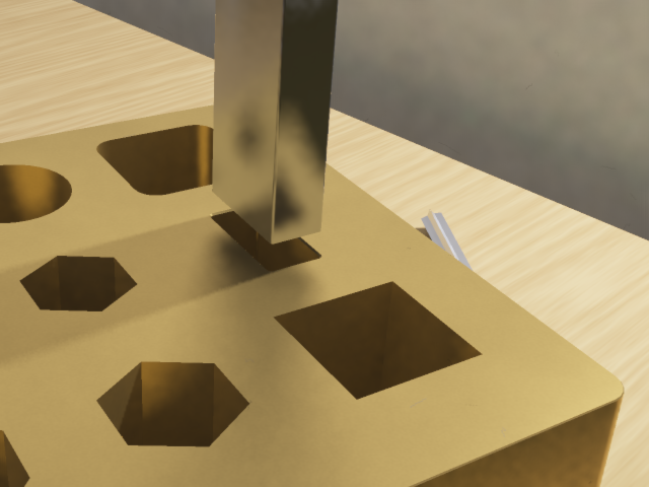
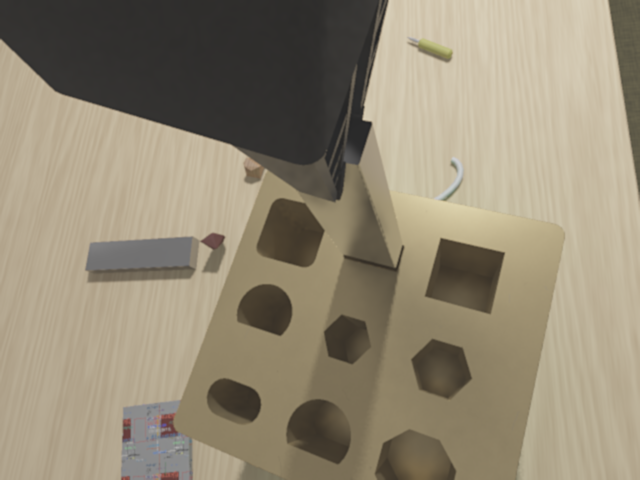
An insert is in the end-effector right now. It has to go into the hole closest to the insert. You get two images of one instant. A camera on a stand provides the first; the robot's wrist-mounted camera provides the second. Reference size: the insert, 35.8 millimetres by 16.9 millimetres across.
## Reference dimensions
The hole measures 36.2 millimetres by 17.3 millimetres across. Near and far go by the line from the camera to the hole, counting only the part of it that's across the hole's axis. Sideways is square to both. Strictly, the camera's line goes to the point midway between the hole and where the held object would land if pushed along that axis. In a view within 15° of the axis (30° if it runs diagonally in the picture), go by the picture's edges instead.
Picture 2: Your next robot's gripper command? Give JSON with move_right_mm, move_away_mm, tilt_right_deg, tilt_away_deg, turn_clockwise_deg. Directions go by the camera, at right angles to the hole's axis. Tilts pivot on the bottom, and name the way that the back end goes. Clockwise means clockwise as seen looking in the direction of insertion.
{"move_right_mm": 0.0, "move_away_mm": 0.0, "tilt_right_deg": 0, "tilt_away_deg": 0, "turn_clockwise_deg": 0}
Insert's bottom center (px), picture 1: (265, 210)
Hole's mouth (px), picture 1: (264, 235)
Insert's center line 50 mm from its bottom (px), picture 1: (272, 47)
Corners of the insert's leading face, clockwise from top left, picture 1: (210, 190), (259, 179), (322, 231), (271, 244)
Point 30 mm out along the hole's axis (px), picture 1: (268, 143)
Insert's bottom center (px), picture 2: (371, 248)
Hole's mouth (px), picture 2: (373, 251)
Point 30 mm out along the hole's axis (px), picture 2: (366, 237)
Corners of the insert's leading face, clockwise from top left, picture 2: (348, 229), (402, 242), (395, 267), (340, 253)
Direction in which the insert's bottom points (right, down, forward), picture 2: [0.24, 0.30, 0.92]
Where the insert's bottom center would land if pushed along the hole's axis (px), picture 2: (373, 251)
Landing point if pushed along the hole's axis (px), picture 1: (264, 235)
